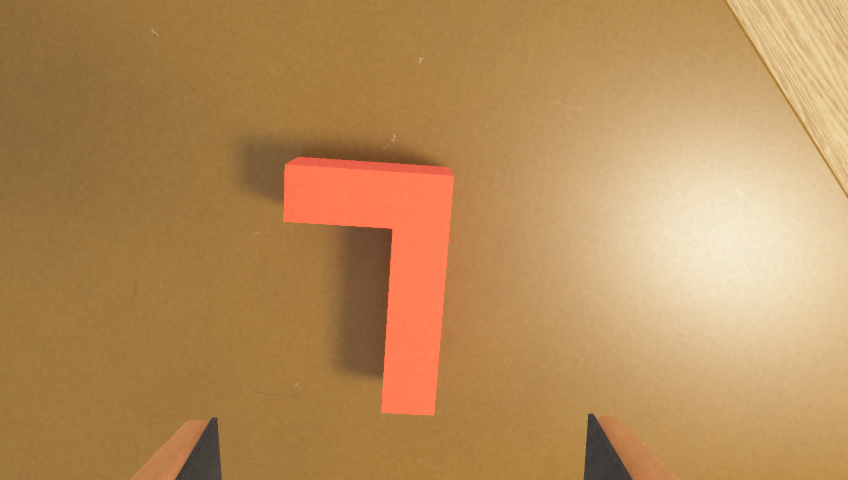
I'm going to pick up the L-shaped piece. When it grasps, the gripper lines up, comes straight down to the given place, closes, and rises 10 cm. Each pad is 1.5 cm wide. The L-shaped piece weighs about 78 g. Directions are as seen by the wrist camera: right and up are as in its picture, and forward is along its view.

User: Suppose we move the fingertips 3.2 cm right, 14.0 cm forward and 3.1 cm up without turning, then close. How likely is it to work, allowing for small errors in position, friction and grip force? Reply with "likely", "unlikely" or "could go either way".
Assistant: unlikely

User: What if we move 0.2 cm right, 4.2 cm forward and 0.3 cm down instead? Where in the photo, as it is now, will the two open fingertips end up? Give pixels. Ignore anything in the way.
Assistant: (280, 410) and (553, 407)

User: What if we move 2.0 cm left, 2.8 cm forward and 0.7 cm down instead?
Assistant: (173, 440) and (472, 436)
